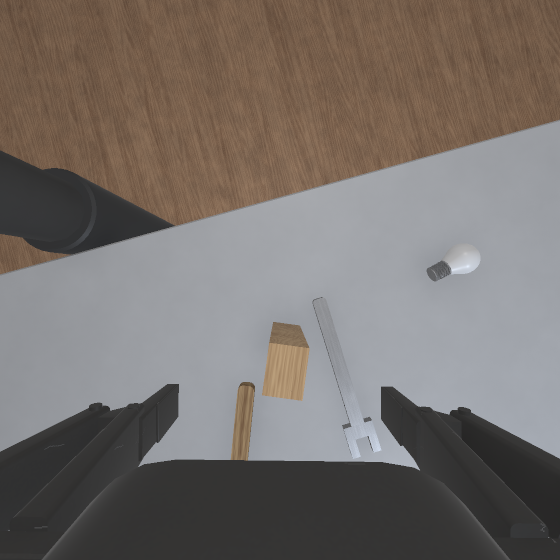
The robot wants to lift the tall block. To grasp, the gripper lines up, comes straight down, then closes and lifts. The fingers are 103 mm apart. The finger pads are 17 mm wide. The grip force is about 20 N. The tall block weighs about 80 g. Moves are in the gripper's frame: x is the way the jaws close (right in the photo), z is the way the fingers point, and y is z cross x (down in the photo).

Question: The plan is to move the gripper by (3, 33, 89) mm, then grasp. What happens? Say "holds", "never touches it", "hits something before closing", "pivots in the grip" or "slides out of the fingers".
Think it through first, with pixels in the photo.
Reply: Open fingertips: (220, 396) and (347, 397)
Their height above the table: 90 mm
Way in: clear.
The fingers overlap it by 22 mm from their tips.
They meet a corner or a slope.
That's too steep for friction to hold.
Answer: slides out of the fingers
